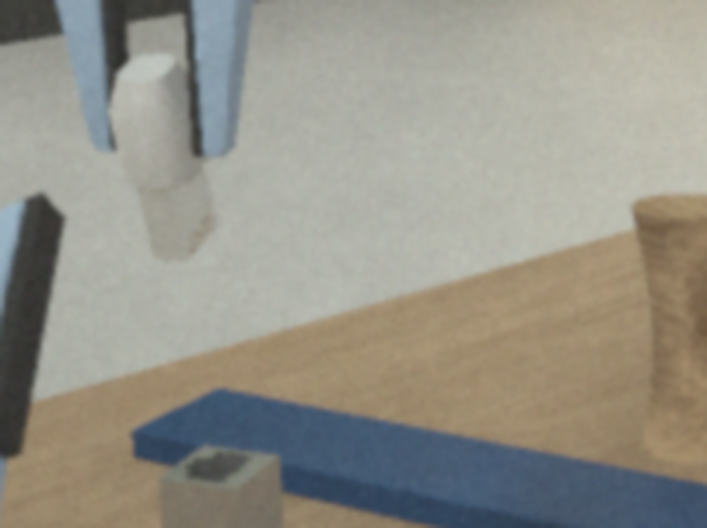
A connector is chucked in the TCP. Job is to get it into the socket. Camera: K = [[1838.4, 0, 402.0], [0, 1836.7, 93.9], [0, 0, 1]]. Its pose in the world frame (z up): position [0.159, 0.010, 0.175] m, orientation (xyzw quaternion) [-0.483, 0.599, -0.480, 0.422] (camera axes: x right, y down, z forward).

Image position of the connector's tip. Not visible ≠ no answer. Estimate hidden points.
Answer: x=186, y=242
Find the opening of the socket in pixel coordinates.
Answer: x=219, y=467
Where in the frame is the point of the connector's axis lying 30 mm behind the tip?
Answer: x=151, y=89
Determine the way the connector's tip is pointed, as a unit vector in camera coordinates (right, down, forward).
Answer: [0.14, 0.87, 0.47]
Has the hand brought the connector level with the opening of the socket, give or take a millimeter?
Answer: No
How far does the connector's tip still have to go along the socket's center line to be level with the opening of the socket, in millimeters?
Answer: 40.5 mm
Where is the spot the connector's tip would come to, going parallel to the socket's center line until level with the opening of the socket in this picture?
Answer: x=201, y=465
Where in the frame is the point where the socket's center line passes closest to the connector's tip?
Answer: x=205, y=243
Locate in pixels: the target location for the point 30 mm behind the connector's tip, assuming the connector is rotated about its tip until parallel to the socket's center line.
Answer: x=175, y=70
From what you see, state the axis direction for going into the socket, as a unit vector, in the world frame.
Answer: [0.00, 0.00, -1.00]
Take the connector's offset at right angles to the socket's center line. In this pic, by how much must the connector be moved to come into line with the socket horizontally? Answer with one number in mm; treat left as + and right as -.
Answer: -3.2 mm
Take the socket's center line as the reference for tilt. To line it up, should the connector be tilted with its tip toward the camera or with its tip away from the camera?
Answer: Tilt it 17° with its tip toward the camera.
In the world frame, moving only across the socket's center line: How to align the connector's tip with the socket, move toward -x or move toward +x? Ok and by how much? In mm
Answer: -x, 1.7 mm
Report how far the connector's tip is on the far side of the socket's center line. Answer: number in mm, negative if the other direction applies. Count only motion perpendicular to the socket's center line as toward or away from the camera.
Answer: +1.5
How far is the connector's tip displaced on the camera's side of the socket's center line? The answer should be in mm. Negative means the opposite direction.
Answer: -1.5
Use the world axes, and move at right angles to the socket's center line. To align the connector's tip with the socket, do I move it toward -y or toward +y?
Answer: -y
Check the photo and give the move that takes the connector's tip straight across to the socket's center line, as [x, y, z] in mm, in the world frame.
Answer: [-1.7, -3.1, 0.0]
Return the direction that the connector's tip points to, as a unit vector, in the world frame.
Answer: [0.28, -0.15, -0.95]
